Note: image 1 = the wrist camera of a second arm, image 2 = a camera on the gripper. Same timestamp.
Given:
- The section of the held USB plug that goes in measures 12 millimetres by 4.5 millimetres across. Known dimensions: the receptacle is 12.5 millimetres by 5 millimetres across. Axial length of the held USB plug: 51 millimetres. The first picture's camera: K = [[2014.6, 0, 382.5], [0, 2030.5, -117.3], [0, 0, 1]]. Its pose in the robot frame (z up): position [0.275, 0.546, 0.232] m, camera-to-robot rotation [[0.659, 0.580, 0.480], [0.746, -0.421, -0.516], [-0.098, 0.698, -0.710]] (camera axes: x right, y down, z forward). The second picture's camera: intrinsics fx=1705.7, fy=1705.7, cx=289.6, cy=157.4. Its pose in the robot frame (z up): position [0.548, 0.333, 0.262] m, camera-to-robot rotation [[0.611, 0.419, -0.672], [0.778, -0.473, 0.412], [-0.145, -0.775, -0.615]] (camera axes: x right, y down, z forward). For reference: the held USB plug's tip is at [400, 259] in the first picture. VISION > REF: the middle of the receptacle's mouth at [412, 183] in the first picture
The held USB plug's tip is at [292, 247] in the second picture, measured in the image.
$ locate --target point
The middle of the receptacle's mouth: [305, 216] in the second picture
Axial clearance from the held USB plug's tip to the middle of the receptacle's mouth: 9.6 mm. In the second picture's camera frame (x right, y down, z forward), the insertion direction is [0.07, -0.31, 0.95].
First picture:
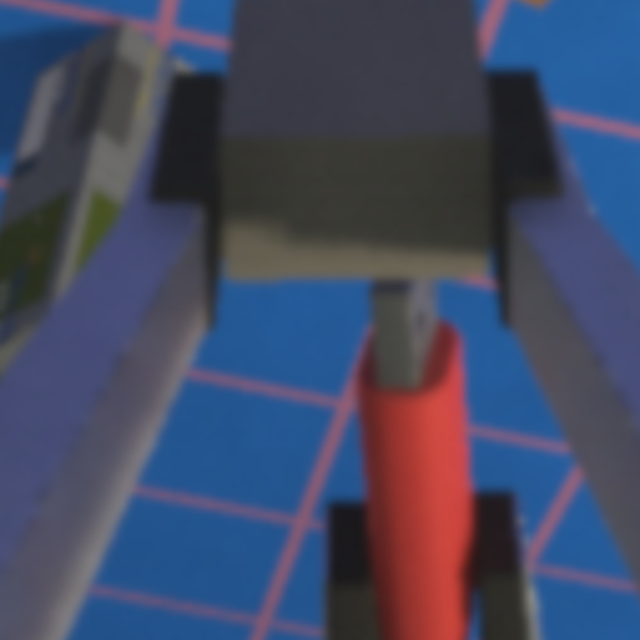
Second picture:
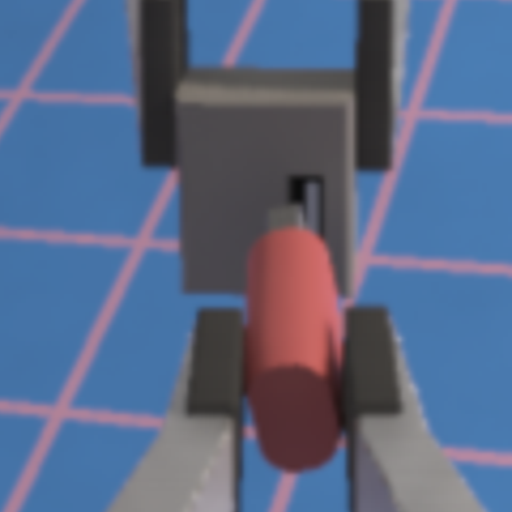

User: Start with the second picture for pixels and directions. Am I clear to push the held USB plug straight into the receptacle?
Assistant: Not yet. Swing the held USB plug's tail end 4° left, pivoting on its leading end. Turn it 12° clockwise, as seen from its tail end. Move the held USB plug 1.0 mm right and 1.1 mm toward the camera. Then slide it straight in.
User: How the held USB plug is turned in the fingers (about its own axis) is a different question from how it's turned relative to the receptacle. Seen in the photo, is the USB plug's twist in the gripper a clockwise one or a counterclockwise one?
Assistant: It's a counterclockwise twist.
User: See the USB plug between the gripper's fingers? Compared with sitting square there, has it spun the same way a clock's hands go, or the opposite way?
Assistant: It has spun the opposite way to a clock's hands, by 12°.
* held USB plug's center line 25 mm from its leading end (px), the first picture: [415, 452]
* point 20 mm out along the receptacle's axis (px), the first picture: [411, 346]
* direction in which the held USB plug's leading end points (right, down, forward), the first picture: [-0.07, -0.91, -0.40]
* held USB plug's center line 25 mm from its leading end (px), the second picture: [293, 321]
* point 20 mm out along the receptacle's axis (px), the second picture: [296, 270]
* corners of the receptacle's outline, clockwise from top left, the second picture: [287, 174], [323, 174], [323, 258], [288, 257]
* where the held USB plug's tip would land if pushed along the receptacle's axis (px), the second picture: [297, 222]
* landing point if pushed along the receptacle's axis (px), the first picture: [400, 179]
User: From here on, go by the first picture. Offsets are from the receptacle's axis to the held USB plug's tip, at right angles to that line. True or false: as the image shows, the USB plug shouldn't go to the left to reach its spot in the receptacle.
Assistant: True
